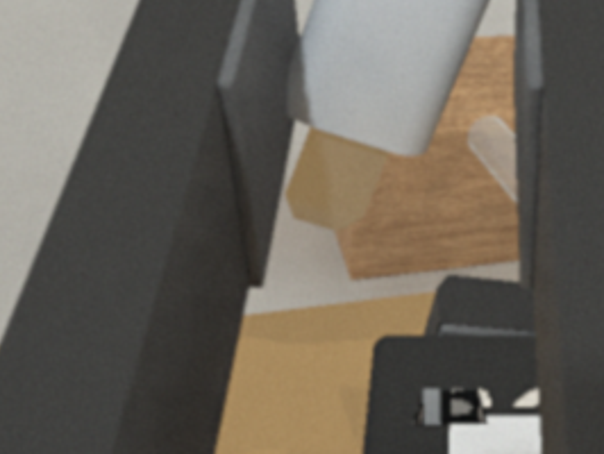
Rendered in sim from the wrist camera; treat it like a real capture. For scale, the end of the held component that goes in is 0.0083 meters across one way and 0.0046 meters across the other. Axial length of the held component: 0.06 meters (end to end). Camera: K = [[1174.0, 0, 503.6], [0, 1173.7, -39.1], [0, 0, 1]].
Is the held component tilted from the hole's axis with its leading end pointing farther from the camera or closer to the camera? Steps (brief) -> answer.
If it were straight, the held component would be seen about 48° from end-on
It's seen about 57° from end-on
Its back end leans 57 - 48 = 9° farther from the camera, so its leading end points closer to the camera
Answer: Closer
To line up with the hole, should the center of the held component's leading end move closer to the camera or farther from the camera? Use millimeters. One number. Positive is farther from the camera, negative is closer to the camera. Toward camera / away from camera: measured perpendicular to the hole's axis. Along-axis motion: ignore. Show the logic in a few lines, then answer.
Leading end at x=316, y=217, hole at x=450, y=406
Gap along the axis ≈ 28.4 mm
Pushed straight in, it lands at x=332, y=402
Its miss has a component of 14.0 px farther from the camera
Scale that way ≈ 7.15 px/mm
Offset = 14.0 / 7.15 = 2.0 mm
Answer: -2.0
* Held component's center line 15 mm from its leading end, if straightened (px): x=306, y=101
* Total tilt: 23 degrees
